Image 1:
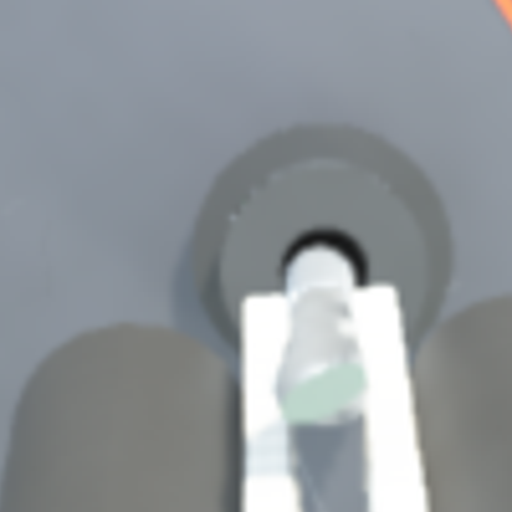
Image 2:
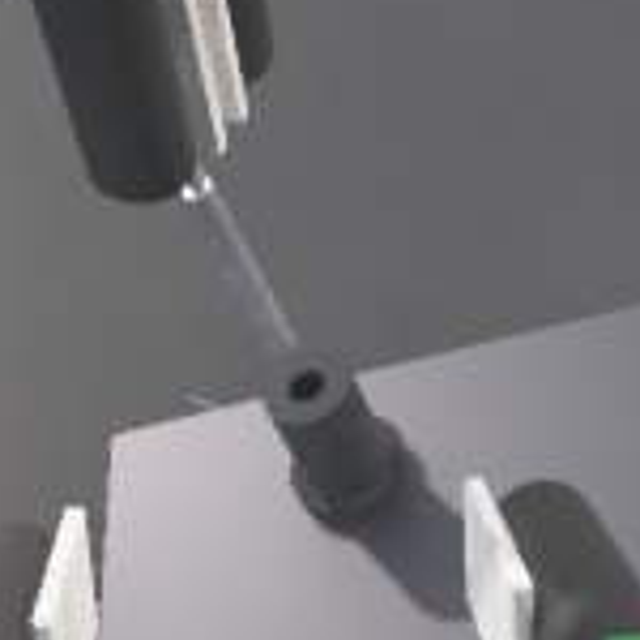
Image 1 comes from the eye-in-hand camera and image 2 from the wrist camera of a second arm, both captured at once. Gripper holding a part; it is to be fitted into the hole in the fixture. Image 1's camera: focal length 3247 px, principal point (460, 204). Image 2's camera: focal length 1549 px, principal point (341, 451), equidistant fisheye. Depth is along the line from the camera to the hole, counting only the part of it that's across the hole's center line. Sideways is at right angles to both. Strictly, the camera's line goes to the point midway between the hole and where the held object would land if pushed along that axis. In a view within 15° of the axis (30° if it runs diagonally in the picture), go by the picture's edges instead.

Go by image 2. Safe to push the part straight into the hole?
Yes. It's lined up and straight, so guide it straight in.
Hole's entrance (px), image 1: (324, 271)
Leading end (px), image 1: (319, 280)
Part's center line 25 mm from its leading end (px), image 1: (321, 319)
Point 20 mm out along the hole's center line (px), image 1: (327, 298)
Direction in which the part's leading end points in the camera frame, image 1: [-0.05, -0.04, 1.00]
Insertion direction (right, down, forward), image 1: [-0.05, -0.04, 1.00]
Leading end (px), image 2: (282, 346)
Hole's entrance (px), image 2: (306, 386)
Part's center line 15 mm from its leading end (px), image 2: (234, 256)
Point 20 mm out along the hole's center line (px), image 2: (244, 270)
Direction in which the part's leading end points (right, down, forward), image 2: [0.32, 0.58, 0.75]
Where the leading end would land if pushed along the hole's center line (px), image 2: (304, 388)
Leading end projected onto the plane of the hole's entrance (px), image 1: (319, 271)
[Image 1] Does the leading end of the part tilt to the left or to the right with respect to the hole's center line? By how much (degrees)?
0 degrees
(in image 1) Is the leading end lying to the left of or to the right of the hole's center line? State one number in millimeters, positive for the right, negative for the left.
0
